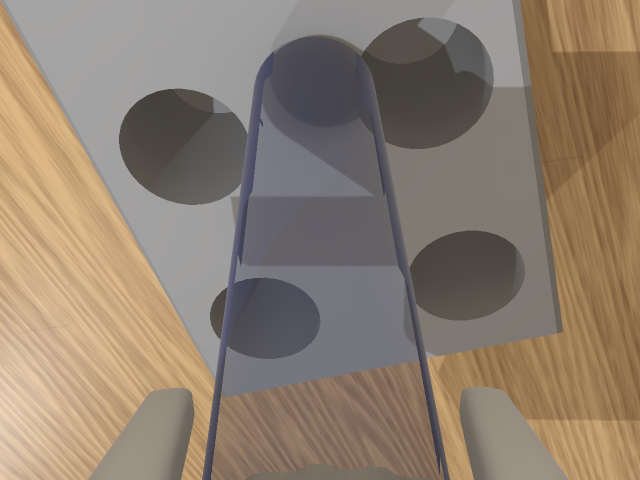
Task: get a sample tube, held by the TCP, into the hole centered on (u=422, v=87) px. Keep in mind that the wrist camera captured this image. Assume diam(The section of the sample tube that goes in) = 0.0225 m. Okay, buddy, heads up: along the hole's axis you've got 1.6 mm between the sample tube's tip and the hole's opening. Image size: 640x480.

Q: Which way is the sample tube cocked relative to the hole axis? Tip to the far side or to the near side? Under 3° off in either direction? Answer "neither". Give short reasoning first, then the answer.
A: Tip at [314, 93]
50 mm back along its center line: [319, 260]
If it were straight, that would be at [305, 258]
The difference has a component of 3.3 px to the far side
At about 6.12 px/mm, that's 3.3 / 6.12 = 0.5 mm
Its back end leans asin(0.5 / 50) = 1° that way, so its tip points to the near side
Final answer: neither
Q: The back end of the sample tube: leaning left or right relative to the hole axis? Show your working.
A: Tip at [314, 93]
50 mm back along its center line: [319, 260]
If it were straight, that would be at [305, 258]
The difference has a component of 13.5 px right
At about 7.68 px/mm, that's 13.5 / 7.68 = 1.8 mm
Its back end leans asin(1.8 / 50) = 2° that way, so its tip points left
Final answer: right
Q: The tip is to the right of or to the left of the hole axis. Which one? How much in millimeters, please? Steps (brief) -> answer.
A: Tip at [314, 93], hole at [422, 87]
Gap along the axis ≈ 1.6 mm
Pushed straight in, it lands at [314, 89]
Its miss has a component of 107.7 px left
Scale that way ≈ 5.34 px/mm
Offset = 107.7 / 5.34 = 20.2 mm
Final answer: left, 20.2 mm
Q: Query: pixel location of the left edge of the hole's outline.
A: [352, 94]
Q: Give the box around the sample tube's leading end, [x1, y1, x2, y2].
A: [260, 40, 368, 140]
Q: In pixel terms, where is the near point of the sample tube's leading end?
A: [306, 41]
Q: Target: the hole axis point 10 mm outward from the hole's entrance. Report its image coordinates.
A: [428, 111]
